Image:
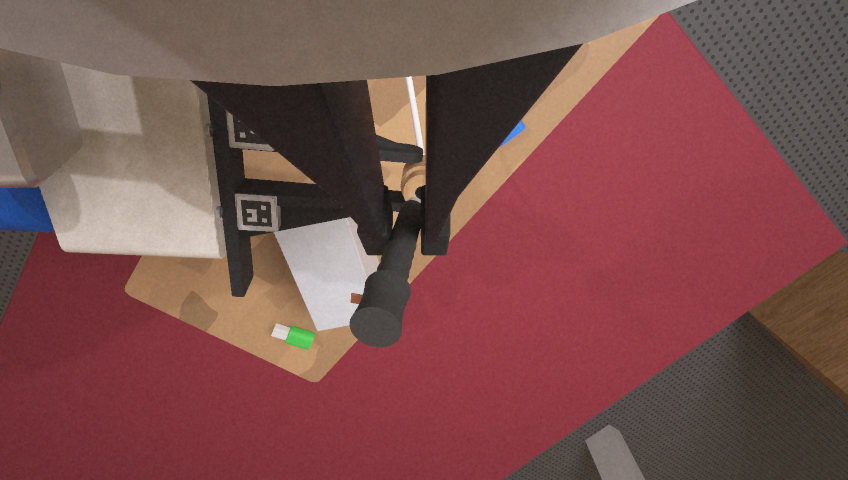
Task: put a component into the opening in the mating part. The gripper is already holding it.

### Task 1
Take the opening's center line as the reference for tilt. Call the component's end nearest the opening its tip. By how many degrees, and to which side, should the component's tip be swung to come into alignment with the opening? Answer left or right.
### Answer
6 degrees, left
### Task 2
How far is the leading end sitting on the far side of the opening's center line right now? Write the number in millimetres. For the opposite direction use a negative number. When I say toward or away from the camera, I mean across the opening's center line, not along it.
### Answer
-3.7
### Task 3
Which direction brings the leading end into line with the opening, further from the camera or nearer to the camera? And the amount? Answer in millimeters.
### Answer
further, 3.7 mm
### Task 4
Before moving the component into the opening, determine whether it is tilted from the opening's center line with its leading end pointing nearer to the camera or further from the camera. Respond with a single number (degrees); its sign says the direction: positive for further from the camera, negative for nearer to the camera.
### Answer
-2
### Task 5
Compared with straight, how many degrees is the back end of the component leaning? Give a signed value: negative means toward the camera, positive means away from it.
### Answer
+2°
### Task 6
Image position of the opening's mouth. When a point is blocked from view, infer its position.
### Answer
(422, 193)
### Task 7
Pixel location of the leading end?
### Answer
(414, 203)
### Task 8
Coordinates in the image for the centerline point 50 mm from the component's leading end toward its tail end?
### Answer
(389, 283)
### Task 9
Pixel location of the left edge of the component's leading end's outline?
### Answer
(407, 203)
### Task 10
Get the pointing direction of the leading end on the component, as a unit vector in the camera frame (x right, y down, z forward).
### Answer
[0.11, -0.50, 0.86]
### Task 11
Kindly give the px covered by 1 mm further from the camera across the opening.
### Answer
2.2
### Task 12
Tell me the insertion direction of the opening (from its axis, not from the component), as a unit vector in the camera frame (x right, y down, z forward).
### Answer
[0.00, -0.48, 0.88]
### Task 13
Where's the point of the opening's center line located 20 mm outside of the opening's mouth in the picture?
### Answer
(422, 212)
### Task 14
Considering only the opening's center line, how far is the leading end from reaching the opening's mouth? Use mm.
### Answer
20.2 mm
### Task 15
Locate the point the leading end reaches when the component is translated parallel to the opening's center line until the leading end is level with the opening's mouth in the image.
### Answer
(415, 184)
